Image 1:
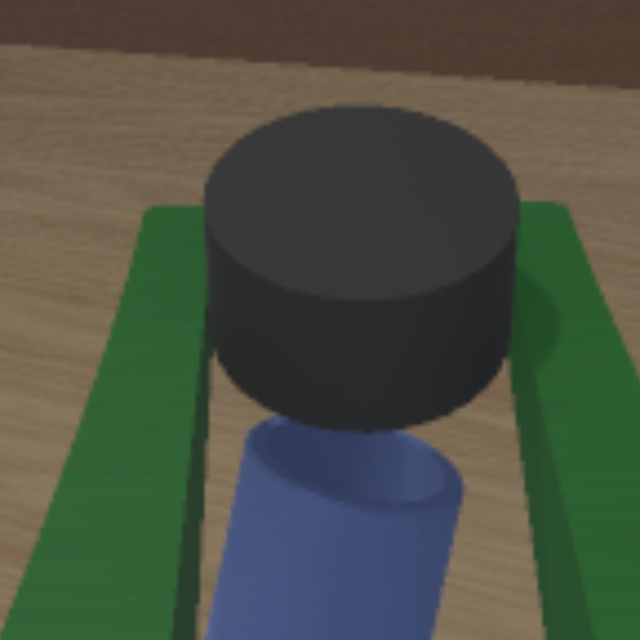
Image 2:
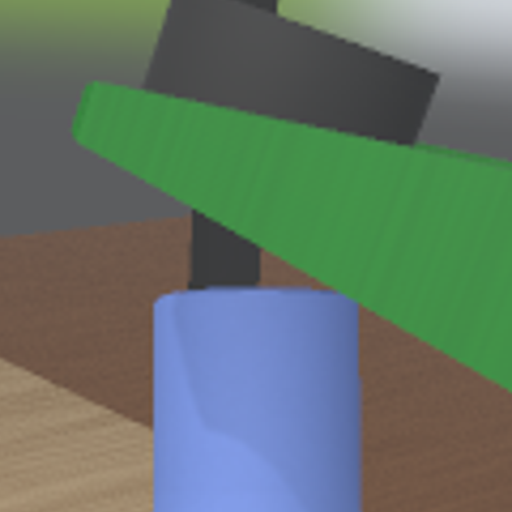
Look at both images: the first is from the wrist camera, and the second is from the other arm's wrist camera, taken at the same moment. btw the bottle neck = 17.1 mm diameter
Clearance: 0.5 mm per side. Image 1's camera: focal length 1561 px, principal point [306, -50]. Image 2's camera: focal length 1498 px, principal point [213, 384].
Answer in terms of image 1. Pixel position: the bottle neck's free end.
[355, 458]

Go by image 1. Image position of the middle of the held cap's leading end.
[359, 323]

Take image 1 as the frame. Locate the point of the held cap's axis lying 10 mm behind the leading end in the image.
[360, 216]

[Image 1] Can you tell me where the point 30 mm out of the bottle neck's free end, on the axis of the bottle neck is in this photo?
[435, 75]

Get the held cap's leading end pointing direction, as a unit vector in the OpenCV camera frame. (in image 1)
[0.01, 0.88, 0.48]

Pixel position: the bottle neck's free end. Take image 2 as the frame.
[256, 299]

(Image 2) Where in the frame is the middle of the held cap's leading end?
[259, 169]

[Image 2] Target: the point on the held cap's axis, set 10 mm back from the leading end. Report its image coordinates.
[300, 52]

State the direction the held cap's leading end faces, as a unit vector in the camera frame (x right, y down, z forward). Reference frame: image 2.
[-0.33, 0.92, 0.23]

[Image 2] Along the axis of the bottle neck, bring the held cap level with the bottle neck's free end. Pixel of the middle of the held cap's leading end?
[259, 296]

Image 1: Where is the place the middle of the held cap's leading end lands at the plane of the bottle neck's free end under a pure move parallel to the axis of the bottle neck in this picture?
[332, 457]

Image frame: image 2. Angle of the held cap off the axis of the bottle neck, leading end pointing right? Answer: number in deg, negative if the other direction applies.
-20

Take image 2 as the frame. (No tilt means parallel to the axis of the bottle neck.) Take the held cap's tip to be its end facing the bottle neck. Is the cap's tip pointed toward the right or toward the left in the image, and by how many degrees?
Toward the left, 20°

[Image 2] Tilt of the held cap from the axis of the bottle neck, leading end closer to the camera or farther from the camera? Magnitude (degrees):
17° farther

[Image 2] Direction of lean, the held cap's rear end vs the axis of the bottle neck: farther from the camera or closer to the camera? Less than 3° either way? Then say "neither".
Closer

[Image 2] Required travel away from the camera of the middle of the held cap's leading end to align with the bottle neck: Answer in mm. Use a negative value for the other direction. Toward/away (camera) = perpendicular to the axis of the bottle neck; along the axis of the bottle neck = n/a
2

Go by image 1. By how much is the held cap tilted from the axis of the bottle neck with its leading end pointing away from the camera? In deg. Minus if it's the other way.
24

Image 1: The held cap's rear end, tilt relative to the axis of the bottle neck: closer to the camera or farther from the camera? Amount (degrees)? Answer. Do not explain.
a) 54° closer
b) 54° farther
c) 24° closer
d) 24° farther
c
